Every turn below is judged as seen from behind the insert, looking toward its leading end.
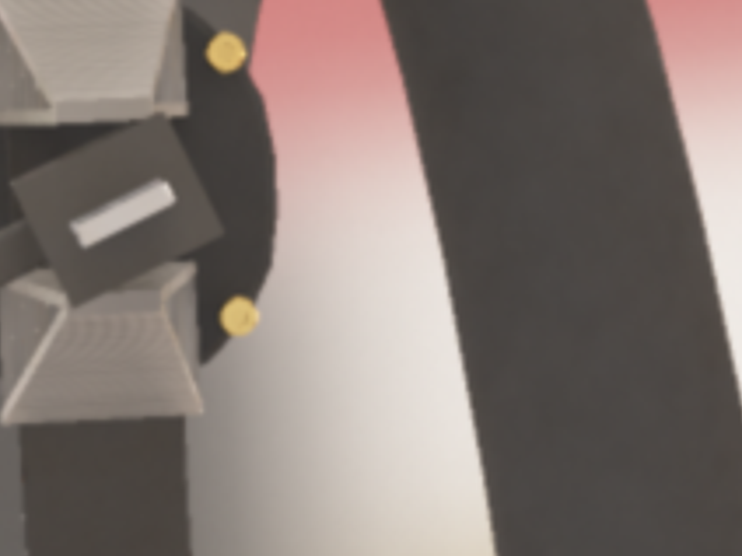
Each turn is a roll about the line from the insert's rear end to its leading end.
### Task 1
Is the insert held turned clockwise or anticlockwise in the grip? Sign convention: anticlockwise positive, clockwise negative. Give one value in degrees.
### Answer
-24
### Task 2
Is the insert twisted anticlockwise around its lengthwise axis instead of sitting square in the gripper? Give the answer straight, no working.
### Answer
no
